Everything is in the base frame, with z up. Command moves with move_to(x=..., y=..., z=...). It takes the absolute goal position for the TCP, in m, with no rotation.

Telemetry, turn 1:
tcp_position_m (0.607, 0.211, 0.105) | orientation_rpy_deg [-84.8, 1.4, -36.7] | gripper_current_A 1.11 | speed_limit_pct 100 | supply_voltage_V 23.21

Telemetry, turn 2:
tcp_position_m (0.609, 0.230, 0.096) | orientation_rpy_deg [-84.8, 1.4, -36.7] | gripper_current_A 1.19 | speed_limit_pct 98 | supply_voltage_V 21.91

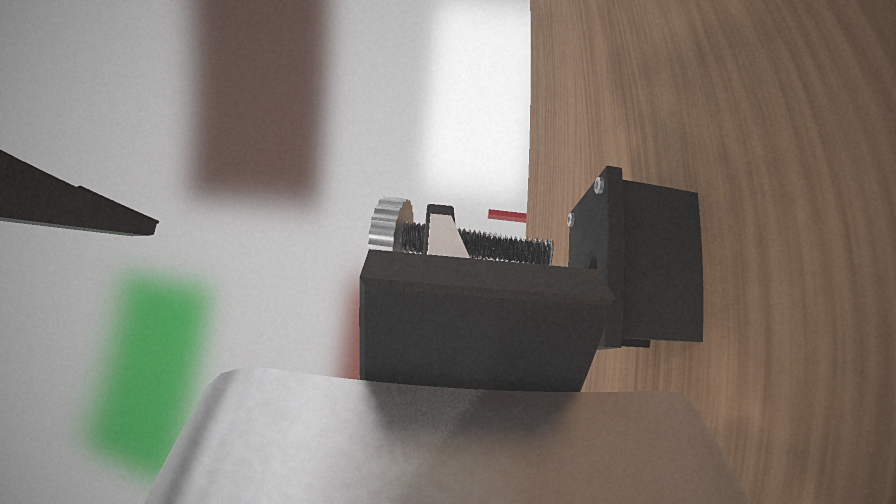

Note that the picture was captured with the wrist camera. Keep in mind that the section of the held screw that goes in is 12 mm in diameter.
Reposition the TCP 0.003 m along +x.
move_to(x=0.612, y=0.230, z=0.096)
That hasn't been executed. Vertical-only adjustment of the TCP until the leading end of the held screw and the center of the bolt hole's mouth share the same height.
move_to(x=0.609, y=0.230, z=0.082)
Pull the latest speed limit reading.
98%
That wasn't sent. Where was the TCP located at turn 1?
(0.607, 0.211, 0.105)
